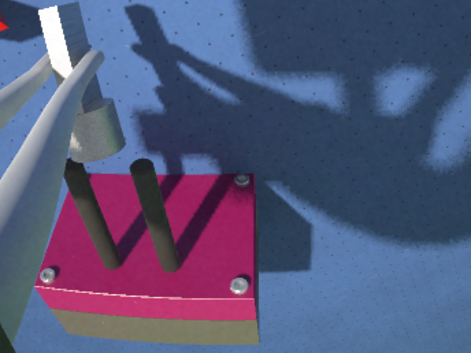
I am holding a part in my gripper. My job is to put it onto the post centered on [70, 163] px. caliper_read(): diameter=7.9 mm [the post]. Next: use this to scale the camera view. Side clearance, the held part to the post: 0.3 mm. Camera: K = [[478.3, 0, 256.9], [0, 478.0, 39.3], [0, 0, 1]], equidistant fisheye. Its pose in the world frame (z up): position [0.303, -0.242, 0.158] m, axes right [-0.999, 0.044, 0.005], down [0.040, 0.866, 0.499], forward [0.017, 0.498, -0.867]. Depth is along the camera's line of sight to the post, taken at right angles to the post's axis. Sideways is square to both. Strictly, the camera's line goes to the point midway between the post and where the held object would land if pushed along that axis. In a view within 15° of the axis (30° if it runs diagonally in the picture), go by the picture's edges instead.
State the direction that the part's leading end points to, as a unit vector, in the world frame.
[-0.17, 0.92, 0.36]

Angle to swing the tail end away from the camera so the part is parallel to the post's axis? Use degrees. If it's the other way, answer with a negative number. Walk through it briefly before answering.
If it were straight, the part would be seen about 50° from end-on
It's seen about 73° from end-on
Its tail end leans 73 - 50 = 23° away from the camera, so its leading end points toward the camera
=> -23

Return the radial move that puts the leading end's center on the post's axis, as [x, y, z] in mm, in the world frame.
[11.7, 0.0, -0.3]

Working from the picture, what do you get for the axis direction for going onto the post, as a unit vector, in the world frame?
[0.00, 1.00, 0.00]

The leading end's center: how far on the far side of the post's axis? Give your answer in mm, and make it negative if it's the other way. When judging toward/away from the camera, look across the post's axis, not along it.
-6.0

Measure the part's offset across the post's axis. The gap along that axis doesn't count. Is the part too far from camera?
No

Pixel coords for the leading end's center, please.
(98, 151)

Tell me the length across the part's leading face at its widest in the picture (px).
57 px

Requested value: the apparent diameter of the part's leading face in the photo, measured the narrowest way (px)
17 px

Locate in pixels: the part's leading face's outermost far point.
(94, 144)

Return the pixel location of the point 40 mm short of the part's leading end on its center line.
(64, 27)

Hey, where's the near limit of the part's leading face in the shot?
(102, 159)

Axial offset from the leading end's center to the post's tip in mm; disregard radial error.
6.1 mm

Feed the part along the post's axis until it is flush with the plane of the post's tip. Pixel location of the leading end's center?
(103, 165)
